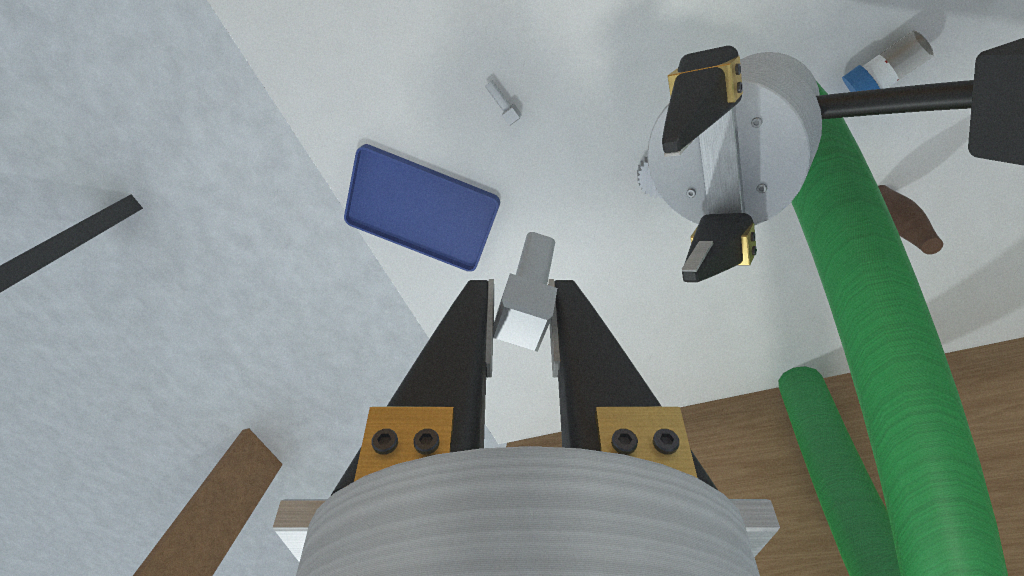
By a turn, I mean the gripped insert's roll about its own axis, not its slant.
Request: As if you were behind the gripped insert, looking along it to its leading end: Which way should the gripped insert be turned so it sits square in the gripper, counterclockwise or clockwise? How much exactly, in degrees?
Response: 15° counterclockwise
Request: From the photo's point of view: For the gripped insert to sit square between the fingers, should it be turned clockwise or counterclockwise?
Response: counterclockwise
